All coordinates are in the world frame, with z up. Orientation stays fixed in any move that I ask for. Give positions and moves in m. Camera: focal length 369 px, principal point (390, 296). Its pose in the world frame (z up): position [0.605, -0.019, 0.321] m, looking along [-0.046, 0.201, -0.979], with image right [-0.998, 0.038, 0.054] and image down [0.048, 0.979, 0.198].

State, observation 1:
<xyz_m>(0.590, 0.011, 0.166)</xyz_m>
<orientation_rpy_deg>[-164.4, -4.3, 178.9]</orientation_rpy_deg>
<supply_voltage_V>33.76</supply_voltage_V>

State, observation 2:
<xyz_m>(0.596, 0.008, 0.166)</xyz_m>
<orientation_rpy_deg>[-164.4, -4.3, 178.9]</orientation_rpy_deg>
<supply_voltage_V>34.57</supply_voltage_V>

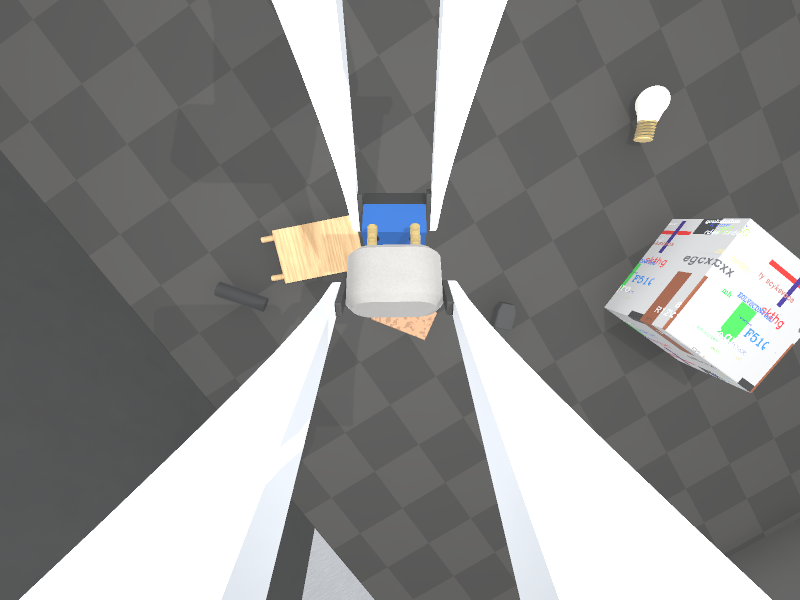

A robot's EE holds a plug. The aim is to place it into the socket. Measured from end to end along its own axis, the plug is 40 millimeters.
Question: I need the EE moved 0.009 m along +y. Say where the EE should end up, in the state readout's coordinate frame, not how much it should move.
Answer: (0.596, 0.017, 0.166)
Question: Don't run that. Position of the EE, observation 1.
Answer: (0.590, 0.011, 0.166)
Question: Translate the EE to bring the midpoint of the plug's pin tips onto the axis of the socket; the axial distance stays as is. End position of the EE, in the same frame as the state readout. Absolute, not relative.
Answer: (0.595, 0.015, 0.156)
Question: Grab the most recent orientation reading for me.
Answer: [-164.4, -4.3, 178.9]
